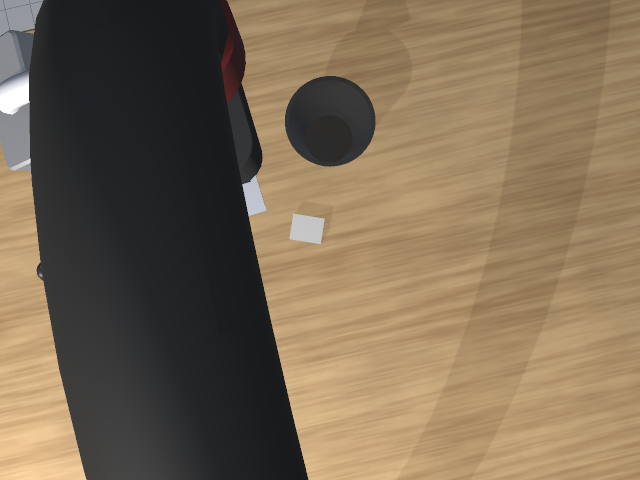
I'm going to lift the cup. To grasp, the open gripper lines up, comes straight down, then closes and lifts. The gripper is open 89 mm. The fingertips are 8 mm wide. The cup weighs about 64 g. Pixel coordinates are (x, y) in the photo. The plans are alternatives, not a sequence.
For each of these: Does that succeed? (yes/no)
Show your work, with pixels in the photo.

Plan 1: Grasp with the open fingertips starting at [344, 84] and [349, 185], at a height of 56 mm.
Way in: clear.
The fingers overlap it by 39 mm from their tips.
Width at the pads: 72 mm
Once gripped, the pads press on it head-on.
Weight: about 64 g
Center of mass: [329, 131], 15 mm horizontally from the middle of where it's gripped
The pads can hold that.
Answer: yes

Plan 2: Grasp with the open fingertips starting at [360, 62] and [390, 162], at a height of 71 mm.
Way in: clear.
The fingers overlap it by 23 mm from their tips.
They meet a corner or a slope.
That's too steep for friction to hold.
Answer: no

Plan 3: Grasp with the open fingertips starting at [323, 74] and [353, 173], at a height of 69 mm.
Way in: clear.
The fingers overlap it by 26 mm from their tips.
Width at the pads: 73 mm
Once gripped, the pads press on it head-on.
Weight: about 64 g
Center of mass: [329, 131], 9 mm horizontally from the middle of where it's gripped
The pads can hold that.
Answer: yes

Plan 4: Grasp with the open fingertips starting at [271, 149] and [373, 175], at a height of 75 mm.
Way in: clear.
The fingers overlap it by 20 mm from their tips.
They meet a corner or a slope.
That's too steep for friction to hold.
Answer: no

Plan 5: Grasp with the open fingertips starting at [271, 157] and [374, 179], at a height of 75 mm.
Way in: clear.
The fingers overlap it by 19 mm from their tips.
They meet a corner or a slope.
That's too steep for friction to hold.
Answer: no
